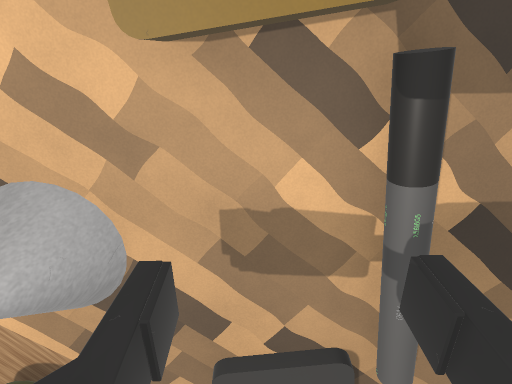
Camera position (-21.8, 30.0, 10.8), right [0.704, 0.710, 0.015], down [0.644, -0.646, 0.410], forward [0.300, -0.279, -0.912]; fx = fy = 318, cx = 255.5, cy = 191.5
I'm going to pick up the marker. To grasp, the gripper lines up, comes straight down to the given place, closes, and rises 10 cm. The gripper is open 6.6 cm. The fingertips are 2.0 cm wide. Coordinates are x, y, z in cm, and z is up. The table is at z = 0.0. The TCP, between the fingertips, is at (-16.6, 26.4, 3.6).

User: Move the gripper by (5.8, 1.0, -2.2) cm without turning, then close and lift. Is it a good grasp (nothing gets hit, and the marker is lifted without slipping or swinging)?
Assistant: No.

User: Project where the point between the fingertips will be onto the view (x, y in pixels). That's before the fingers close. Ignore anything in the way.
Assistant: (399, 315)

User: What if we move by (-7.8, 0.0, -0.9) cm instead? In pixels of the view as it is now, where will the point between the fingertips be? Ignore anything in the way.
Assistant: (69, 81)
